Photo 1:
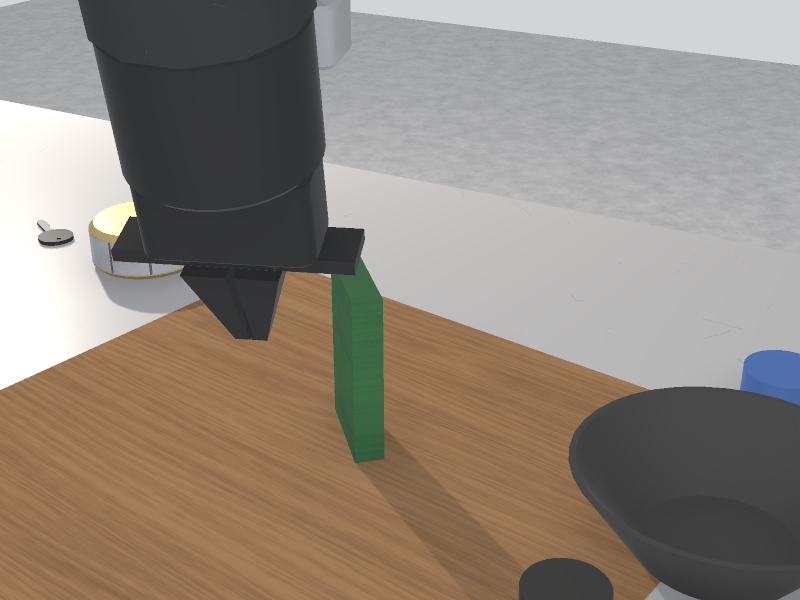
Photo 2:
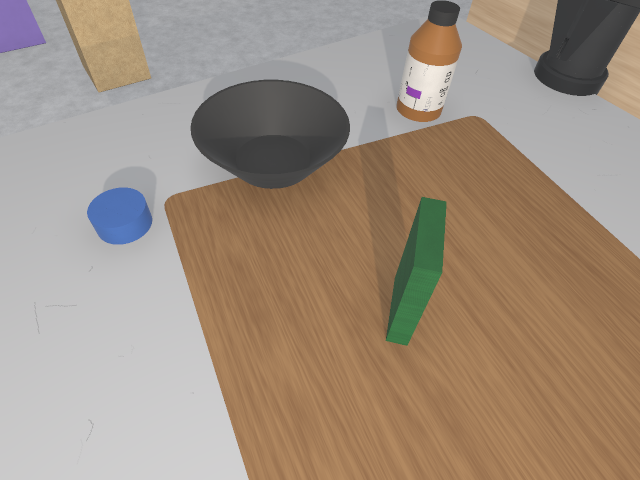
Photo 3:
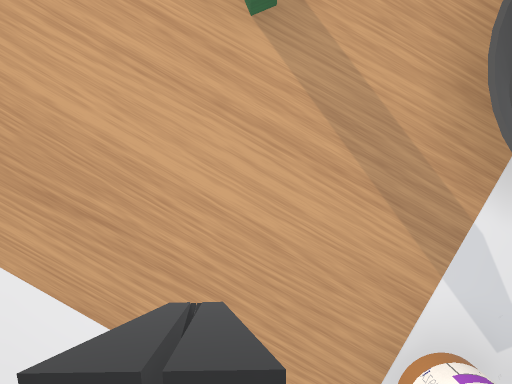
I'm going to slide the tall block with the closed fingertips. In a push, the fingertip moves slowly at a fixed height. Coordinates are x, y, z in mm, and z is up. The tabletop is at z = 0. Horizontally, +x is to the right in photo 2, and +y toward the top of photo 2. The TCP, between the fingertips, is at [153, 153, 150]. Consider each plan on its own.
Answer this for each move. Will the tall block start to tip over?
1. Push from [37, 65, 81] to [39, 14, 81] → Yes
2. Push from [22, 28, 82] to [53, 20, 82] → Yes
